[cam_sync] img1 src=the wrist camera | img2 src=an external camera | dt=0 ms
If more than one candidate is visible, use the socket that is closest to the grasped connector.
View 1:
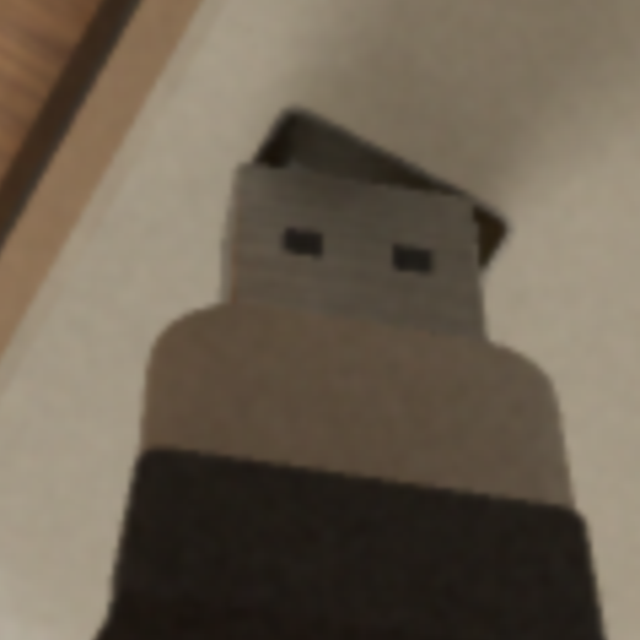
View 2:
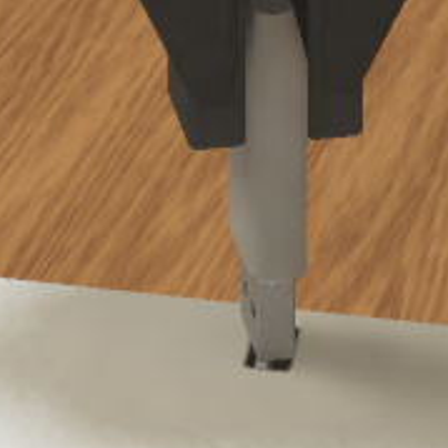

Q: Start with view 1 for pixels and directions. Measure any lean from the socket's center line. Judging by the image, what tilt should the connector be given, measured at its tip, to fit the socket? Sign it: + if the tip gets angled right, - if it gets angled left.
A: 2°
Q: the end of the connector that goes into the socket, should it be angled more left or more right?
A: right
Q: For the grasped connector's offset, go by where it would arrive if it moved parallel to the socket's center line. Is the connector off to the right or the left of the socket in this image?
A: The left
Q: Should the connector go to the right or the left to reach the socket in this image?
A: The right
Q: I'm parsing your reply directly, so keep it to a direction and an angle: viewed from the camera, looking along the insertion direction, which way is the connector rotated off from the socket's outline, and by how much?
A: counterclockwise 18°
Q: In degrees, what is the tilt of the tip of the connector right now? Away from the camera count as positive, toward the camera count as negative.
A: -5°
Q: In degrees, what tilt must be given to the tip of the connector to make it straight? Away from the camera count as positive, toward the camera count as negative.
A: +5°
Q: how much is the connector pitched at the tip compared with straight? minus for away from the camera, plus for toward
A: +5°
